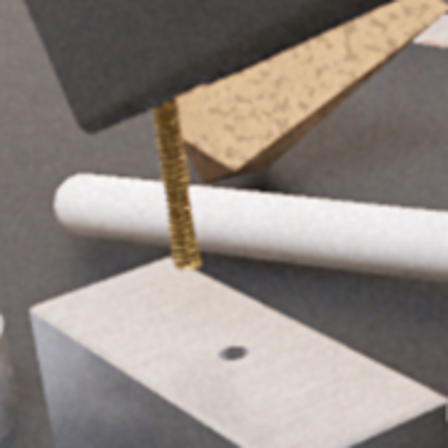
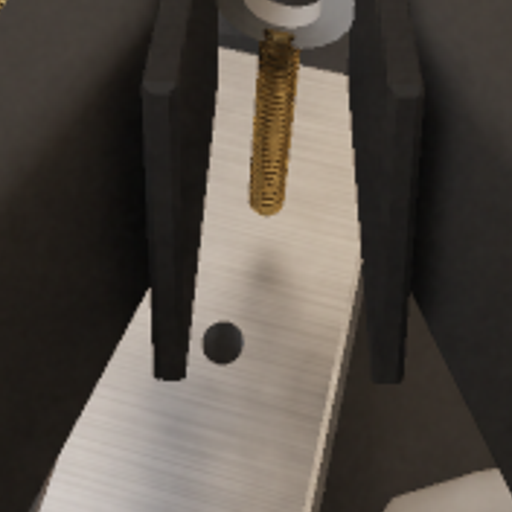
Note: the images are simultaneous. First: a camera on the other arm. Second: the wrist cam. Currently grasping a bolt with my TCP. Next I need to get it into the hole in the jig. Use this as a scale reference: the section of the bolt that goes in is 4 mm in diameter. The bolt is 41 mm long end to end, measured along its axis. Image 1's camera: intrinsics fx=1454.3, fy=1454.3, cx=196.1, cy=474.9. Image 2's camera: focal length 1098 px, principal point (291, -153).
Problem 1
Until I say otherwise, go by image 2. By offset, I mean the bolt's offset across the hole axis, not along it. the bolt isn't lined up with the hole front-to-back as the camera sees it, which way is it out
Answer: back, away from the camera
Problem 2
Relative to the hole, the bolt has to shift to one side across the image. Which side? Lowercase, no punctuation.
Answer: left
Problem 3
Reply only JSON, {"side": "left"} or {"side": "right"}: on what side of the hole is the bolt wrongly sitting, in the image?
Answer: {"side": "right"}
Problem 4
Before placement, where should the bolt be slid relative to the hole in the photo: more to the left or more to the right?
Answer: It should be slid more to the left.
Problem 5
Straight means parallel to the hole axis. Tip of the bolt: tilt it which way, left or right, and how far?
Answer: 3° to the right
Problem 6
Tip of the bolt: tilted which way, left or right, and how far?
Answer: 3° to the left
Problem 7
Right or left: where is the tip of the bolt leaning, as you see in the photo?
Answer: left
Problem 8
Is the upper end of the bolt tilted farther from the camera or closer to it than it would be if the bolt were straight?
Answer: farther
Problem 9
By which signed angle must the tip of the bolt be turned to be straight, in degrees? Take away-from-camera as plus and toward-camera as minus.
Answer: +4°
